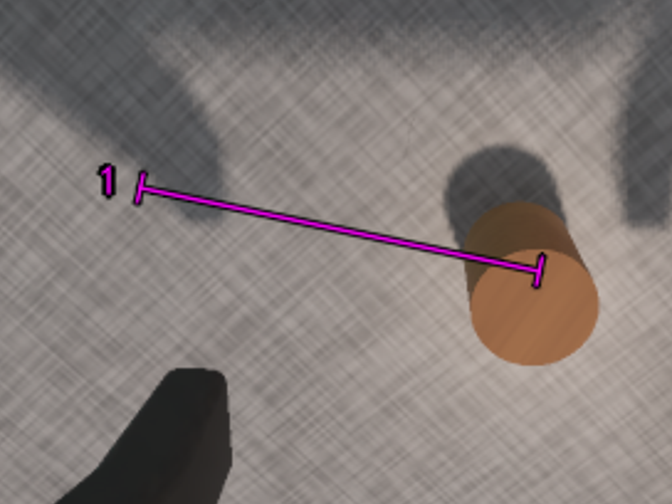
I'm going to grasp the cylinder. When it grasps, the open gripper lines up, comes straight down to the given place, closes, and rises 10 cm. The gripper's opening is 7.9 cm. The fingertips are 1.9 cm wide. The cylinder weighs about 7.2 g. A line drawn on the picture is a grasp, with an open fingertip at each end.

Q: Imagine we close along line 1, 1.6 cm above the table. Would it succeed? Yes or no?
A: No
